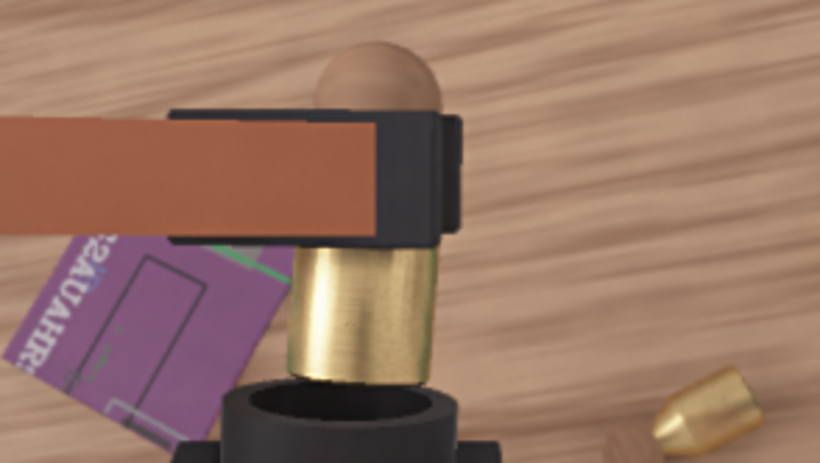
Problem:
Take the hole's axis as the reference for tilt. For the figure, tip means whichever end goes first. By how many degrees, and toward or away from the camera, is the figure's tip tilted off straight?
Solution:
5 degrees, toward the camera.

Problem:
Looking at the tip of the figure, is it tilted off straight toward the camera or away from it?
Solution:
Toward

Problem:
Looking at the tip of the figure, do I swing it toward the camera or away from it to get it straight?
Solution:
Away

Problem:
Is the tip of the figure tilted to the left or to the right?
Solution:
The tip is tilted to the left.

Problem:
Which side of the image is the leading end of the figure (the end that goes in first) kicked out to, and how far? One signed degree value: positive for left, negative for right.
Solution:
2°

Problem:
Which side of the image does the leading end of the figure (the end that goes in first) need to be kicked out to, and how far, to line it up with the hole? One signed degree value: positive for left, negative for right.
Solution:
-2°

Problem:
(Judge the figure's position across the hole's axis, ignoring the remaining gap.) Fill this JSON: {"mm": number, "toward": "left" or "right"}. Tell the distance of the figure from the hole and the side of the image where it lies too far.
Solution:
{"mm": 1.8, "toward": "right"}

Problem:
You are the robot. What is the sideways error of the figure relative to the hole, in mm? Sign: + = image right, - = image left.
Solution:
+1.8 mm

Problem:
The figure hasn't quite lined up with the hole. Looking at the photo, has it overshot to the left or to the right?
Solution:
It has overshot to the right.
